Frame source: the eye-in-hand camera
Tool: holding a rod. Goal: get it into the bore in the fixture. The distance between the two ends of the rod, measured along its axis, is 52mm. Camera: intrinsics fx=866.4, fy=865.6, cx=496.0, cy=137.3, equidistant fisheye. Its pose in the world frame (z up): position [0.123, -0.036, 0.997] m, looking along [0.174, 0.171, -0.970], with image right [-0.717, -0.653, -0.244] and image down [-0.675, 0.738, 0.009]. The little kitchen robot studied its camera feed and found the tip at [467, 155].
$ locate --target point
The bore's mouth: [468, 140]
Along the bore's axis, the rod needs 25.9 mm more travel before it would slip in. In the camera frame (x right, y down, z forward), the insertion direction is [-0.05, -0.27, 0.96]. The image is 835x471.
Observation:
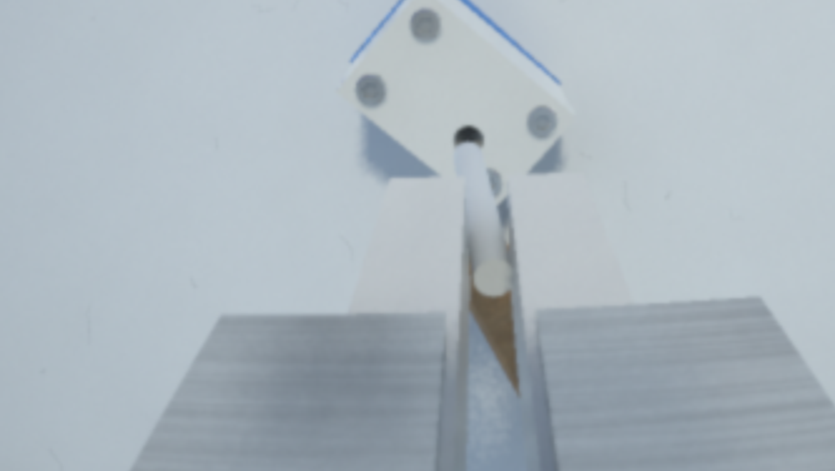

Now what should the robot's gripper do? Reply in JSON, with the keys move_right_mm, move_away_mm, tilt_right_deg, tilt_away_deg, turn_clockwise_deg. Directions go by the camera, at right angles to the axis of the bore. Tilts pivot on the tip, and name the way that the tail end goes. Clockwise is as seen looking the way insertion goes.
{"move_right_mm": 0.4, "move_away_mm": 4.4, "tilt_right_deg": -3, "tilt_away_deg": -1, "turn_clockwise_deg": 0}
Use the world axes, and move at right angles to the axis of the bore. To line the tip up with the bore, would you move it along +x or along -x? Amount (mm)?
-x, 3.1 mm
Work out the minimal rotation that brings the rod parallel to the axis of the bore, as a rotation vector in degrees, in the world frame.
[-1, 3, 0]
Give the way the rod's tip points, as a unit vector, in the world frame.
[0.43, 0.01, -0.90]
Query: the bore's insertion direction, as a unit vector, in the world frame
[0.39, 0.00, -0.92]
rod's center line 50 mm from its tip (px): [492, 270]
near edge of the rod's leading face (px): [466, 142]
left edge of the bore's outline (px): [453, 141]
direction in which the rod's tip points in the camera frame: [-0.10, -0.29, 0.95]
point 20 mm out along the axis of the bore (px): [470, 168]
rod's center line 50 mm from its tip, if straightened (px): [475, 264]
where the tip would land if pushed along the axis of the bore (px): [465, 121]
